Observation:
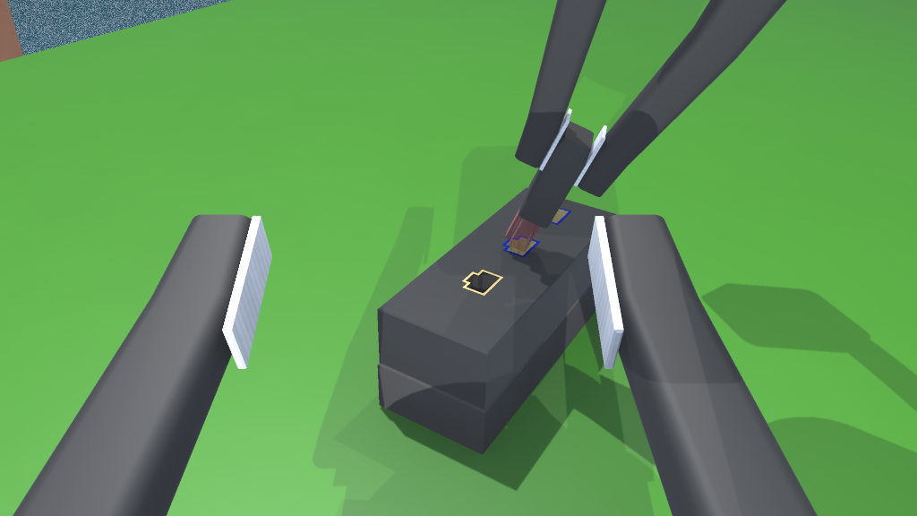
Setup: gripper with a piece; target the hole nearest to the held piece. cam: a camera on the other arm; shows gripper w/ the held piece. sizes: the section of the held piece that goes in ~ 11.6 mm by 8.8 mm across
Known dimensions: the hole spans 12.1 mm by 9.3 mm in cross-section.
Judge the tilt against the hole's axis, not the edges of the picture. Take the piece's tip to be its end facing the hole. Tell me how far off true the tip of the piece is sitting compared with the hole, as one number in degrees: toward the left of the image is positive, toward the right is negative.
20°
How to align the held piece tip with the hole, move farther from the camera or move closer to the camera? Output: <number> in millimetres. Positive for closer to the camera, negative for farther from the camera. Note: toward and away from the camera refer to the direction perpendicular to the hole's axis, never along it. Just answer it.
-2.9
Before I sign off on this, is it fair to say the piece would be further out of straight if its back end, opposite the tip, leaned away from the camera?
No
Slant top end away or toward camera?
away
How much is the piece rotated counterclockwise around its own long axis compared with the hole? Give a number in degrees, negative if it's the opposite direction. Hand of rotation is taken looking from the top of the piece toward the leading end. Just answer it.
20
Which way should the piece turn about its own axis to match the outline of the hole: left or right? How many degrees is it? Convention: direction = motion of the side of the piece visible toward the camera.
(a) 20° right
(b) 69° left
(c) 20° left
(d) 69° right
c
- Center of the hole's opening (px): (521, 246)
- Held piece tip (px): (518, 240)
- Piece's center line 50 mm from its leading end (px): (577, 138)
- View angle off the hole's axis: 59°
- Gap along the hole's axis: 4.3 mm
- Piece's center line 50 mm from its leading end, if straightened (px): (528, 118)
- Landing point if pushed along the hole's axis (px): (518, 249)
